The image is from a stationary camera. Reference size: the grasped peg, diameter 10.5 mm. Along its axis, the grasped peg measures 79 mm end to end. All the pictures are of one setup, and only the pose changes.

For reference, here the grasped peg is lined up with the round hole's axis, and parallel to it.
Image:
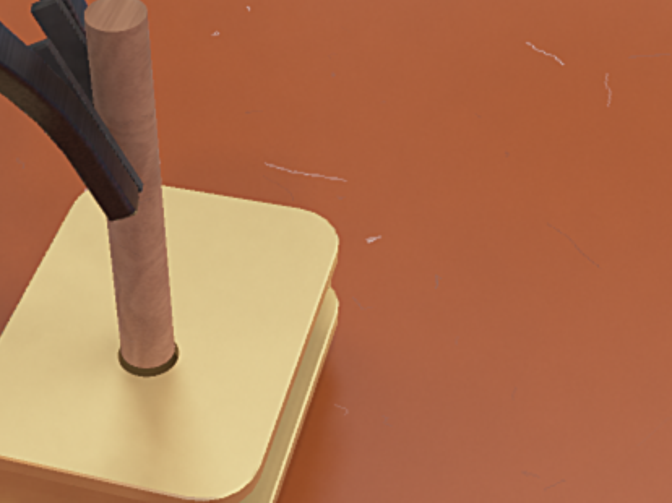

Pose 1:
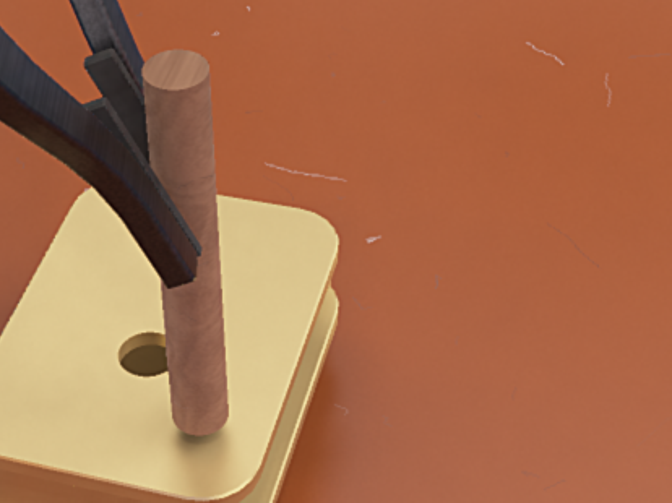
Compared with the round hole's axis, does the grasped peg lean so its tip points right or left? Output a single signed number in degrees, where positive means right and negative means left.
0

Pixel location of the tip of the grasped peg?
[200, 413]

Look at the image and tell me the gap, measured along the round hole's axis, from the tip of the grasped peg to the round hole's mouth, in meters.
0.0037

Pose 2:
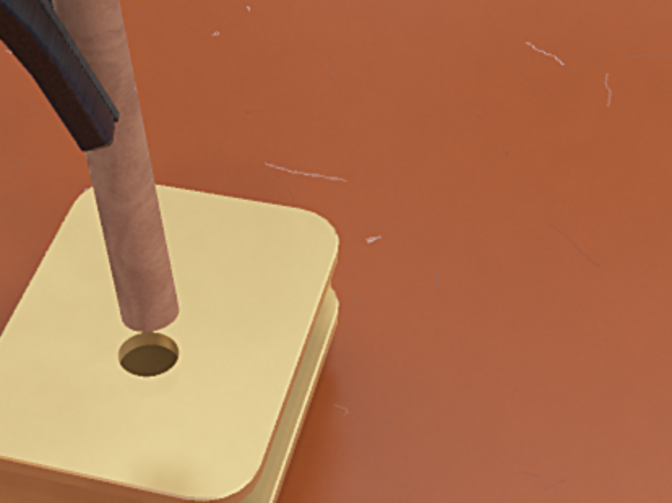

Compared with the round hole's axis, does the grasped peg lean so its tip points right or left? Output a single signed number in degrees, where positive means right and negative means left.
5

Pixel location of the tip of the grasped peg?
[150, 313]

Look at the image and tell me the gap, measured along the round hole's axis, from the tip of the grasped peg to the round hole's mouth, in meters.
0.0253

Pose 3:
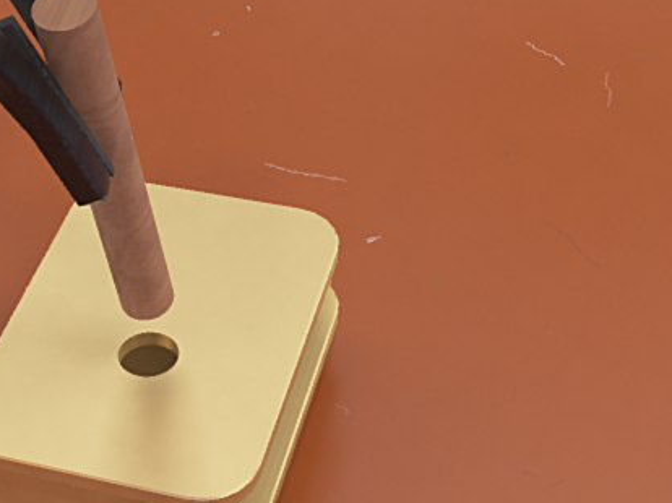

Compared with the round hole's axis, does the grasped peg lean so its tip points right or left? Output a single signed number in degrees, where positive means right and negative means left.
6

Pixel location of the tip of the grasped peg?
[147, 297]

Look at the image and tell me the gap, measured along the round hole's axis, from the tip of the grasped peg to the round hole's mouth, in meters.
0.0120

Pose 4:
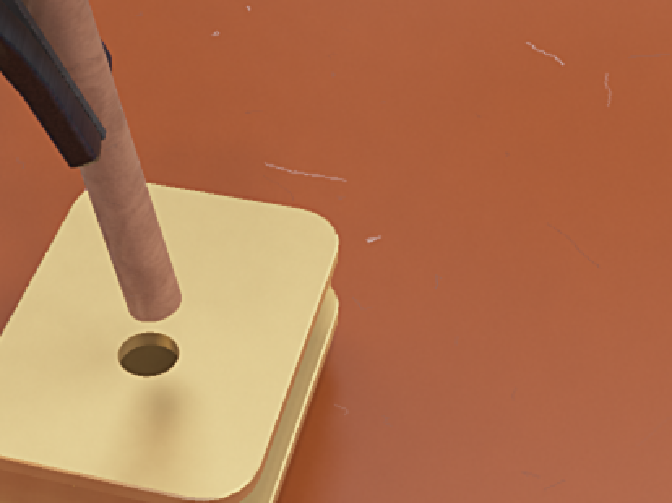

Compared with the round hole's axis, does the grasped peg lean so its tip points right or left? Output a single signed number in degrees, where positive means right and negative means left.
10

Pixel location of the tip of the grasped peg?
[155, 302]

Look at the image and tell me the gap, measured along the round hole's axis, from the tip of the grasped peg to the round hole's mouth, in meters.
0.0141

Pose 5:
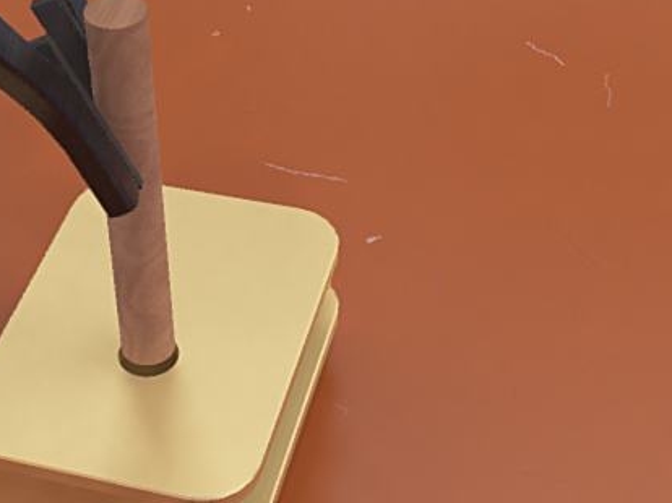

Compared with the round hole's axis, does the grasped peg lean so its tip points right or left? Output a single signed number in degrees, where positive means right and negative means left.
0

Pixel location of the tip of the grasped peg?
[148, 345]

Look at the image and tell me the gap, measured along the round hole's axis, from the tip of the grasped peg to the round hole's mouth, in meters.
0.0026

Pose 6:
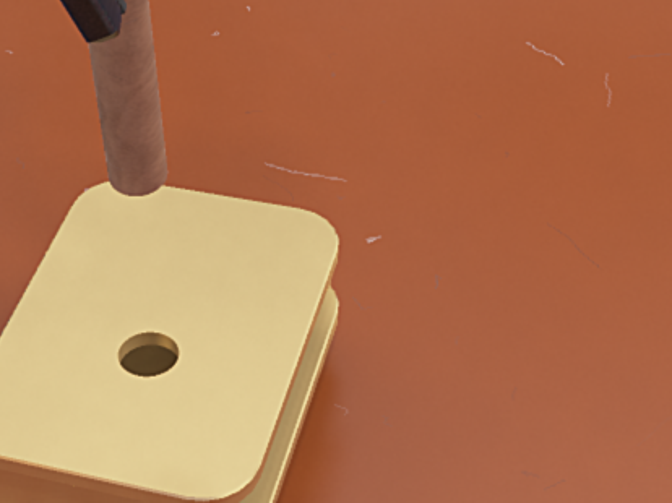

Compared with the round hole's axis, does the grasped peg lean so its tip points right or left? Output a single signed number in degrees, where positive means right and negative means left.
1

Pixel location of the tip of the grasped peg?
[137, 173]

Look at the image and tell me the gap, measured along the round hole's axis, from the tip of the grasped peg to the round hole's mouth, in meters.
0.0479

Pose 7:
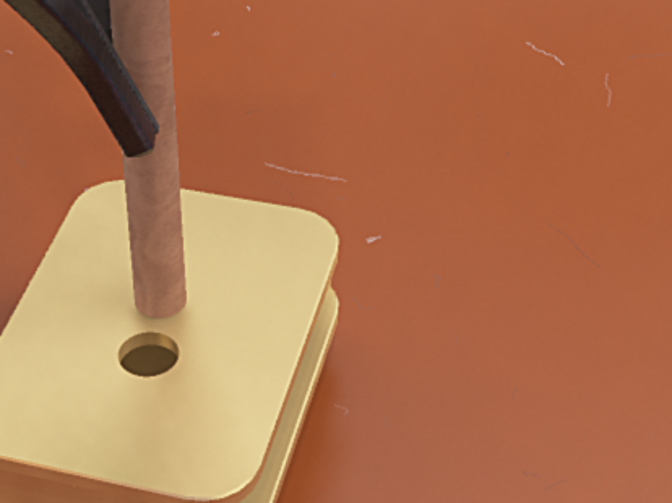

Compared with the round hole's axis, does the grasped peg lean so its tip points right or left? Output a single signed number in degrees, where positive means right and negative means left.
-1

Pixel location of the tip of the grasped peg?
[160, 300]

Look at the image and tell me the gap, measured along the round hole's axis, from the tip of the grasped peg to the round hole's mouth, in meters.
0.0005
